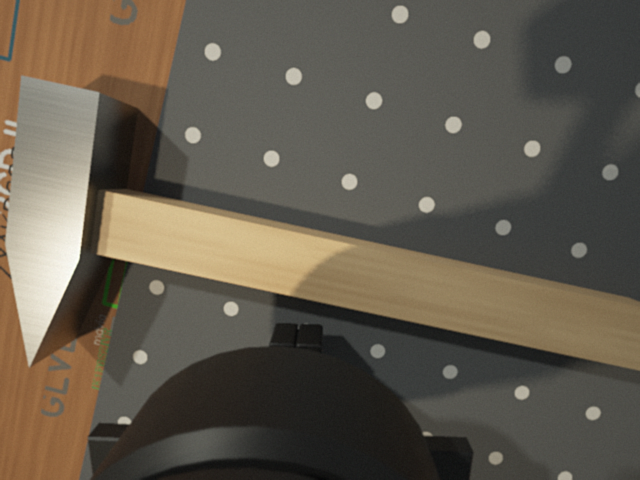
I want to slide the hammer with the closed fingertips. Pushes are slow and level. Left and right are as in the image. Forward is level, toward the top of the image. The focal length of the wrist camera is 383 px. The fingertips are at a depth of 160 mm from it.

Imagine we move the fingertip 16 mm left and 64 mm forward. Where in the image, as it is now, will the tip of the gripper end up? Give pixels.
(255, 191)

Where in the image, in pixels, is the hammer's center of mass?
(111, 213)

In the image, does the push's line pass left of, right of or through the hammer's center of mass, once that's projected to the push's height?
Right of it

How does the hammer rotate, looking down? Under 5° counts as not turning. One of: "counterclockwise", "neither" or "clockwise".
counterclockwise
